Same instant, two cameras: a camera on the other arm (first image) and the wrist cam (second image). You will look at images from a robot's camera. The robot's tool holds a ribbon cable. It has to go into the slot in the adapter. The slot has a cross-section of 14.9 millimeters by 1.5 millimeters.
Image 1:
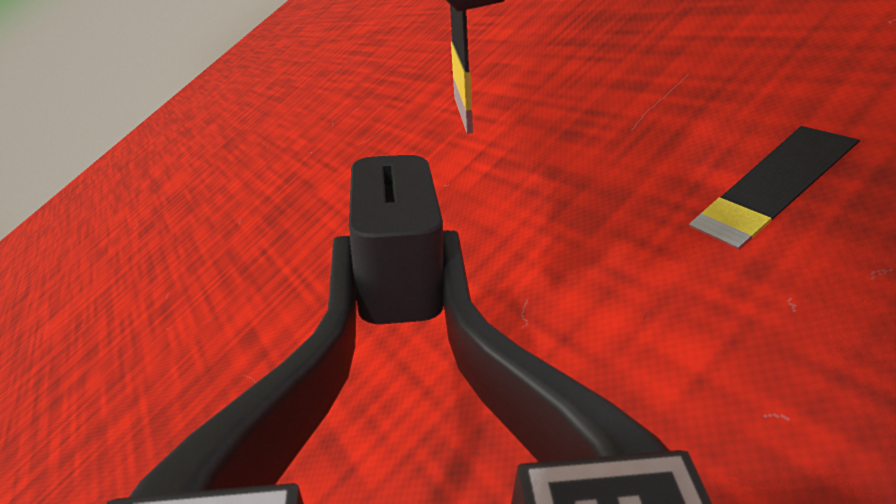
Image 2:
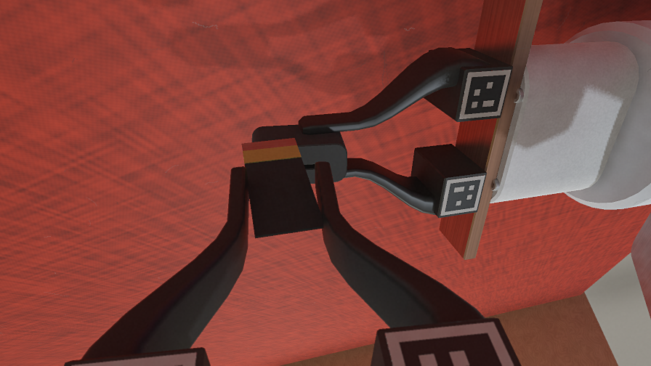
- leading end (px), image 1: [463, 114]
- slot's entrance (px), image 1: [388, 181]
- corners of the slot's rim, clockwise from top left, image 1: [382, 164], [391, 164], [395, 201], [385, 202]
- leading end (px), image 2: [268, 142]
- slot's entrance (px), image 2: [290, 168]
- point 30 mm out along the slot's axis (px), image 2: [296, 226]
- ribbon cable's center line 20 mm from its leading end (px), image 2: [278, 183]
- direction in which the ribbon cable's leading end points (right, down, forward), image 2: [-0.22, -0.57, 0.79]
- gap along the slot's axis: 9.0 mm
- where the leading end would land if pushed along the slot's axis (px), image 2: [268, 129]
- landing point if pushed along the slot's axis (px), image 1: [462, 163]
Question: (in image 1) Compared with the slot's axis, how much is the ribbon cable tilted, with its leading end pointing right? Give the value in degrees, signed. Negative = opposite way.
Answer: +4
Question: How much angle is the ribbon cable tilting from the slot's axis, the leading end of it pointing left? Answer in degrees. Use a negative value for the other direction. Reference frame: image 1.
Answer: -4
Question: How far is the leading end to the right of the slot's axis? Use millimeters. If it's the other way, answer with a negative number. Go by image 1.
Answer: +12.9
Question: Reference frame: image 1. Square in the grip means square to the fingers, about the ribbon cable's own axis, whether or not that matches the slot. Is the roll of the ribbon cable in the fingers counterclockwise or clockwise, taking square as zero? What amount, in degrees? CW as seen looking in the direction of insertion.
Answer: 0 degrees
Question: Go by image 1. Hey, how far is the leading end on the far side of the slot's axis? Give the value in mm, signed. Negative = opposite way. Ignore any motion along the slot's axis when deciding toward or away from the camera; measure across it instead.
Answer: +7.0
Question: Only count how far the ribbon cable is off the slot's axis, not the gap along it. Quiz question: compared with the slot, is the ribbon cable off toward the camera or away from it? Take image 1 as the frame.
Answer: Away from it
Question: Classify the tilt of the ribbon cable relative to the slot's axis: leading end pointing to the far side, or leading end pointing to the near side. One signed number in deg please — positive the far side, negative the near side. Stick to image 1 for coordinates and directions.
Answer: +6
